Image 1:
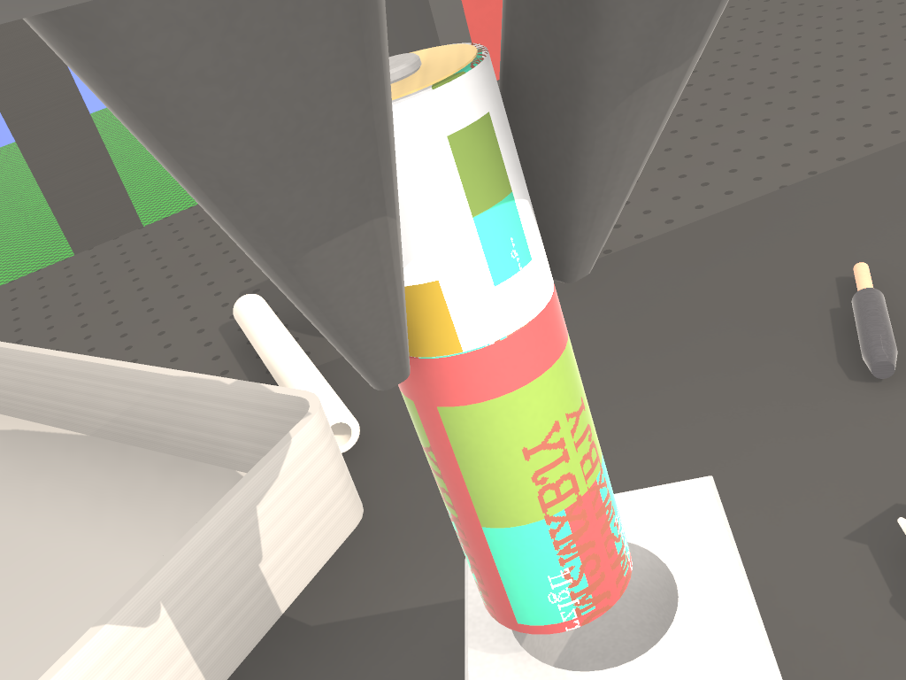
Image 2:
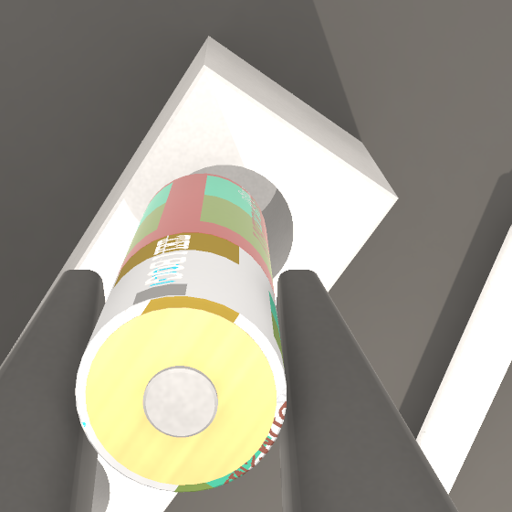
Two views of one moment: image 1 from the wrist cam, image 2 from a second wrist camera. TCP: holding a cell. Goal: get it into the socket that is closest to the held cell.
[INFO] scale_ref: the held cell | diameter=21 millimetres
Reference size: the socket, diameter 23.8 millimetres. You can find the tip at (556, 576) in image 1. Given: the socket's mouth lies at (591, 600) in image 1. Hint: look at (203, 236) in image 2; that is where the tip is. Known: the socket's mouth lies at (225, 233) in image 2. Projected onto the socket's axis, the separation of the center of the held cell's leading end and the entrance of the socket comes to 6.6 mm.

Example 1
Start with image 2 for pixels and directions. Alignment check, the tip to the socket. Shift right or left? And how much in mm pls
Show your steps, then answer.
Tip at (203, 236), socket at (225, 233)
Gap along the axis ≈ 6.6 mm
Pushed straight in, it lands at (204, 225)
Its miss has a component of 21.1 px left
Scale that way ≈ 5.79 px/mm
Offset = 21.1 / 5.79 = 3.6 mm
=> 3.6 mm right
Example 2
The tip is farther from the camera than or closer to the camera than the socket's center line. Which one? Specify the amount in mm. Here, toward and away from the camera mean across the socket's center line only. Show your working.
Image 2: tip at (203, 236), socket at (225, 233)
Image 1: tip at (556, 576), socket at (591, 600)
Let g be the gap along the axis, d the offset away from image 2's camera, and s the offset to the right in image 2
s ≈ -3.6 mm
In image 2 it looks 0.5 mm out along the axis: 0.28 g + 0.96 d + 0.04 s = 0.5
In image 1 it looks 4.1 mm out along the axis: 0.68 g - 0.65 d + 0.33 s = 4.1
Solving: g = 6.6 mm, d = -1.2 mm
=> 1.2 mm closer
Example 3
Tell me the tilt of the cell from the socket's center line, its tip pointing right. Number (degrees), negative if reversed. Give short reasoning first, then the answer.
Tip at (203, 236)
50 mm back along its center line: (189, 333)
If it were straight, that would be at (194, 356)
The difference has a component of 5.4 px left
At about 8.44 px/mm, that's 5.4 / 8.44 = 0.6 mm
Its back end leans asin(0.6 / 50) = 1° that way, so its tip points right
=> 1
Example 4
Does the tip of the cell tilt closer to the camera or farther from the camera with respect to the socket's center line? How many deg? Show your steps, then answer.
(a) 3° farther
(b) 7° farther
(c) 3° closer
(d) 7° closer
Tip at (203, 236)
50 mm back along its center line: (189, 333)
If it were straight, that would be at (194, 356)
The difference has a component of 22.2 px closer to the camera
At about 7.79 px/mm, that's 22.2 / 7.79 = 2.8 mm
Its back end leans asin(2.8 / 50) = 3° that way, so its tip points farther from the camera
=> a
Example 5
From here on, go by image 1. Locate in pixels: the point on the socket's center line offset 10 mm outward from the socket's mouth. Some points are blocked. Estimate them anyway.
(577, 548)
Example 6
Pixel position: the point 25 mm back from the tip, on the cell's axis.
(506, 429)
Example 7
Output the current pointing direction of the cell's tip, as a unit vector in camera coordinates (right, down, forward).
[0.29, 0.84, 0.46]
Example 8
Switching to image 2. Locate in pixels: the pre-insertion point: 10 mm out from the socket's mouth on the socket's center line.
(224, 250)
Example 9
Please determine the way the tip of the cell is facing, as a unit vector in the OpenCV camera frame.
[0.01, -0.34, 0.94]
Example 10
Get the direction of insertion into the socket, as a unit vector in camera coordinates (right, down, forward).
[0.00, -0.39, 0.92]
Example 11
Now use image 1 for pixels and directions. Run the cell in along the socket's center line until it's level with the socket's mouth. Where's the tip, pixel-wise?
(565, 609)
